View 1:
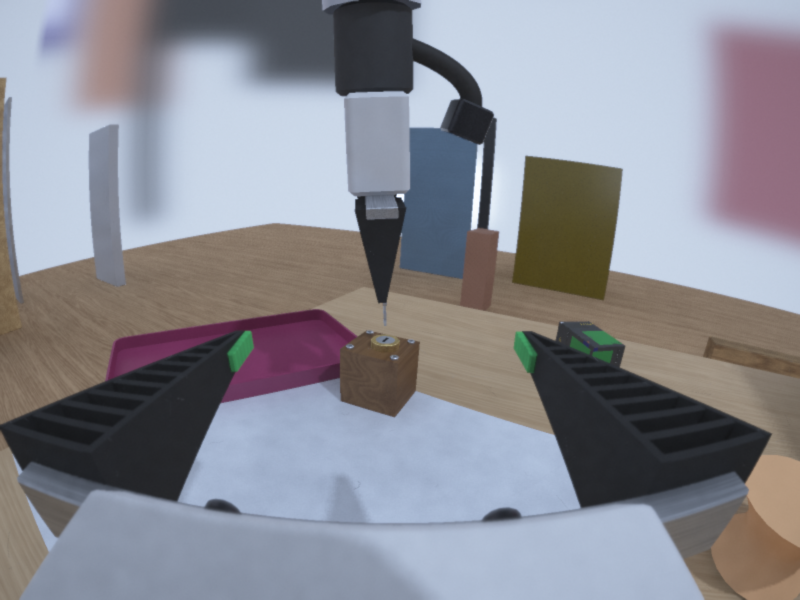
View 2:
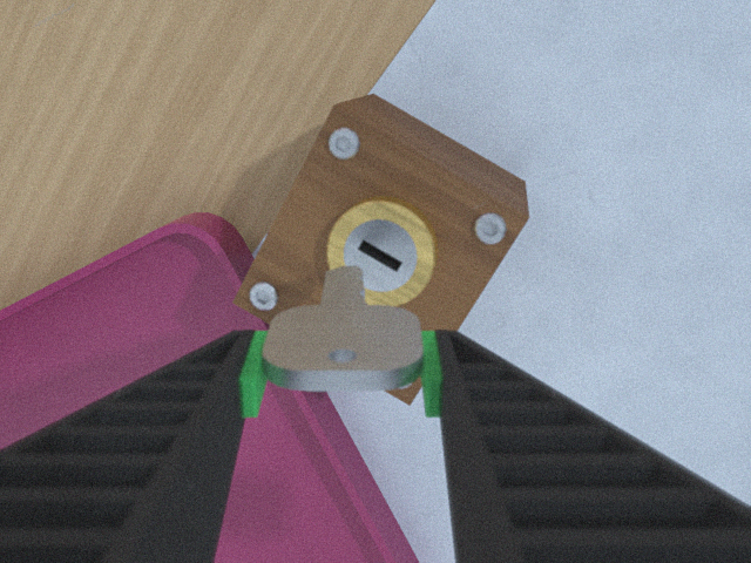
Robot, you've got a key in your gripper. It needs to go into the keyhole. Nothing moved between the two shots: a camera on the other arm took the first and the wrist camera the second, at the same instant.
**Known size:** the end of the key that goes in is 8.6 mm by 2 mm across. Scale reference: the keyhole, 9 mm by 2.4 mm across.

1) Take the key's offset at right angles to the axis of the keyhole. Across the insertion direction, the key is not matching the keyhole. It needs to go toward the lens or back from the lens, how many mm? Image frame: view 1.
Toward the lens, 3.7 mm.

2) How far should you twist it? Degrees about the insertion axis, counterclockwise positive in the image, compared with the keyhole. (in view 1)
-28

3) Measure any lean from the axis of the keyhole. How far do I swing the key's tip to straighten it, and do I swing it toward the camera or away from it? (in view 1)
10°, toward the camera

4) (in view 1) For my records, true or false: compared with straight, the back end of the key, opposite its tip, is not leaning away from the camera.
True

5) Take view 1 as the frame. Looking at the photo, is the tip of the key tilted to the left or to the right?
To the right.

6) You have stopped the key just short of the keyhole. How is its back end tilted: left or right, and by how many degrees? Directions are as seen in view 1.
Left, 4°

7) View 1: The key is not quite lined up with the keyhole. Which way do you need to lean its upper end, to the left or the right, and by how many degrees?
To the right, 4°

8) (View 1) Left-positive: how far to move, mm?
-0.6 mm

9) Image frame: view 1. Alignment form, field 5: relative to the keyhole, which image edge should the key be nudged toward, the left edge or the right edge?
Right edge
